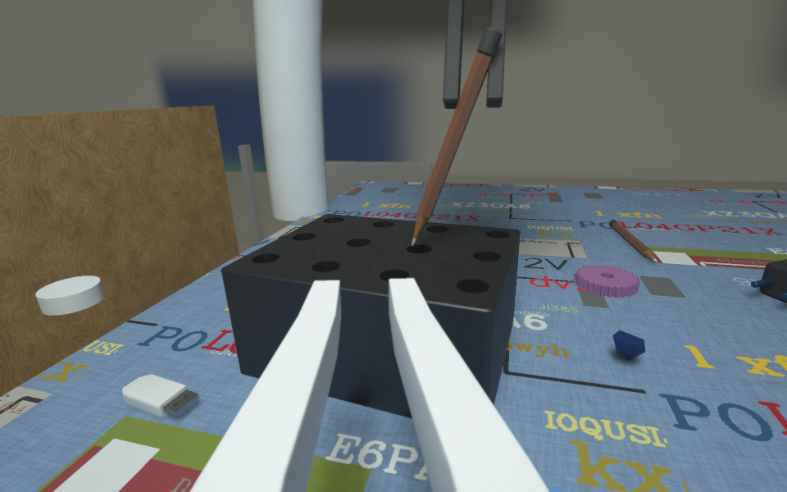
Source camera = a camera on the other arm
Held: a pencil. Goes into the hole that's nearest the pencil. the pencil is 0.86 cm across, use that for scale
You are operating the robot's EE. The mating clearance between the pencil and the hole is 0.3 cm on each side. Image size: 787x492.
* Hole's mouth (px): [419, 249]
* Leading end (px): [412, 245]
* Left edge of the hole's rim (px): [406, 249]
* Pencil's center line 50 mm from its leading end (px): [444, 161]
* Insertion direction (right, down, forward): [0.03, 0.94, 0.34]
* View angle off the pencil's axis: 69°
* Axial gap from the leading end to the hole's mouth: 2.3 mm
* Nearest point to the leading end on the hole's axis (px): [419, 245]
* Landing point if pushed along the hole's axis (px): [412, 249]
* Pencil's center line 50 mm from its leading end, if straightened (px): [411, 155]
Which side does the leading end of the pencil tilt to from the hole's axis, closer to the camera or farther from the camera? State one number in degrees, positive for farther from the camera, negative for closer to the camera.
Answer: +2
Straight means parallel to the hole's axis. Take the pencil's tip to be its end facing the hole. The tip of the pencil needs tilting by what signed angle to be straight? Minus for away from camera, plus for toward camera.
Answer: +2°
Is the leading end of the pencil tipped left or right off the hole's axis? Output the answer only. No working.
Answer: Left
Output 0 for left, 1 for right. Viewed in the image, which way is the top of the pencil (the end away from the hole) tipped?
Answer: 1
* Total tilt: 20°
